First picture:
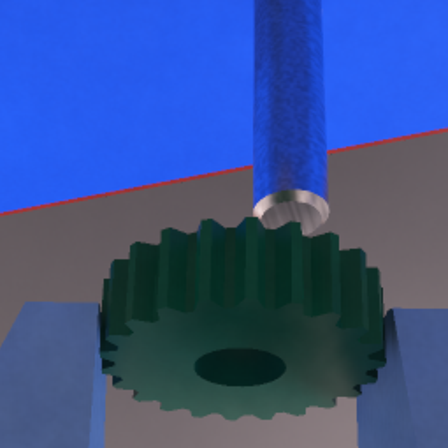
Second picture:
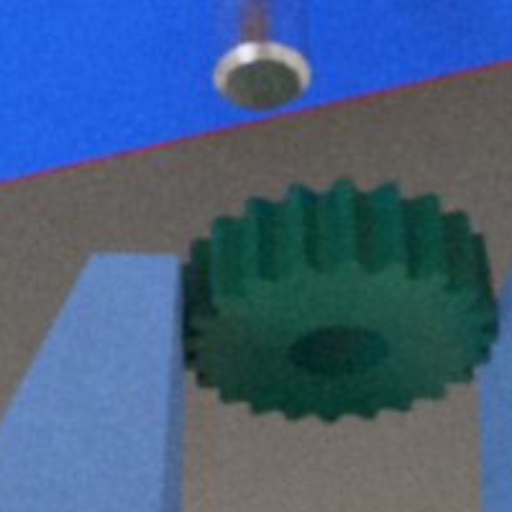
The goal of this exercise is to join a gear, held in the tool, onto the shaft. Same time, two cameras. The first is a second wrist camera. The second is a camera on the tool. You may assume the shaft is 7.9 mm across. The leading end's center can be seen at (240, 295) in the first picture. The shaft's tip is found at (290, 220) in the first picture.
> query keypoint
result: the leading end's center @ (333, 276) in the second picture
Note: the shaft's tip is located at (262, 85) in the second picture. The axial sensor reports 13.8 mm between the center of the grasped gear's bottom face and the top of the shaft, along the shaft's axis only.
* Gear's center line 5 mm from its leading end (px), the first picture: (240, 345)
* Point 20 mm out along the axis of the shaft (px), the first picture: (293, 394)
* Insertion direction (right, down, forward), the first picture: [0.05, -0.91, 0.41]
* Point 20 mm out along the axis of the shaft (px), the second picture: (268, 299)
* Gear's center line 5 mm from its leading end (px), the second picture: (336, 328)
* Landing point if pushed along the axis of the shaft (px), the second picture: (326, 140)
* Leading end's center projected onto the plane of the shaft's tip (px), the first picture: (242, 173)

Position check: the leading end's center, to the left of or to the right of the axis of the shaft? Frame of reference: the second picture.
Right

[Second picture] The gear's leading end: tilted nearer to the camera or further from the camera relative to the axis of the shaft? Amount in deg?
Further, 3°

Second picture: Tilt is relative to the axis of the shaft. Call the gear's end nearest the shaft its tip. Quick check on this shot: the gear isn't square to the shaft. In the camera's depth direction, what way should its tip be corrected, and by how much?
Toward the camera, 3°

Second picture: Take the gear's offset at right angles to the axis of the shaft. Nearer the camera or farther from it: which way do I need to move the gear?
Nearer the camera.

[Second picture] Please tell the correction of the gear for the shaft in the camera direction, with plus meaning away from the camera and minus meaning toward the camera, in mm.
-7.5 mm

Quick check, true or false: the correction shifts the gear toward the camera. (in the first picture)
False

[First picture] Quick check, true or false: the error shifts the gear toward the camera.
True
